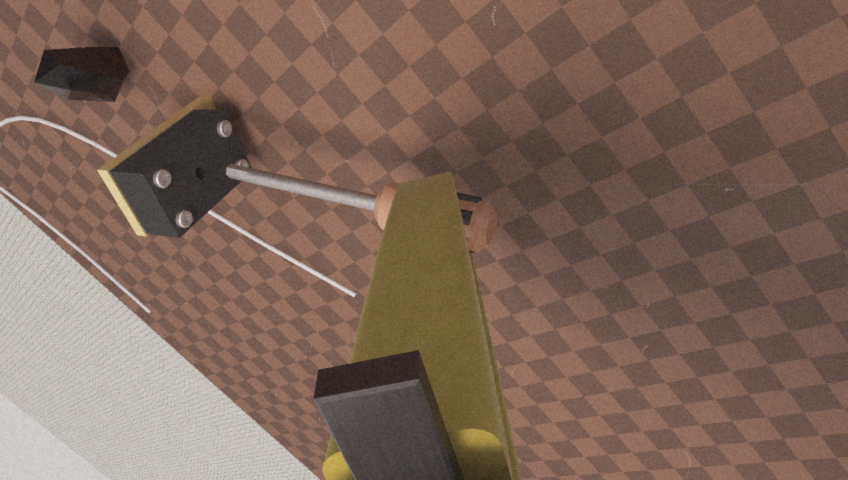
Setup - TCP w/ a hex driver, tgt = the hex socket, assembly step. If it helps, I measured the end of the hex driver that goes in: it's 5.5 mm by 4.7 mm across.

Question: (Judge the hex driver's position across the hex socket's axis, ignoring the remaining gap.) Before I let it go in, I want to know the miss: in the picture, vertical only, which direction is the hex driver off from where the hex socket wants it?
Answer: Up

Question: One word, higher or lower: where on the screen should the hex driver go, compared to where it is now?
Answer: lower

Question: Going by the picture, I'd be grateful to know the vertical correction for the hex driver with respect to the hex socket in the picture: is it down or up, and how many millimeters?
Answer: Down, 1.6 mm

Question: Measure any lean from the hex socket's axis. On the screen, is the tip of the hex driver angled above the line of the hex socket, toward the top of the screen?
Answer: Yes

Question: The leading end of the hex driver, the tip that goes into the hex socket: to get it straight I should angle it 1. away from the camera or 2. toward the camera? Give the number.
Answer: 1

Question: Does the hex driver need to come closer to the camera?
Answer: No.

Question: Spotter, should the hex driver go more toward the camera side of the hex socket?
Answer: No
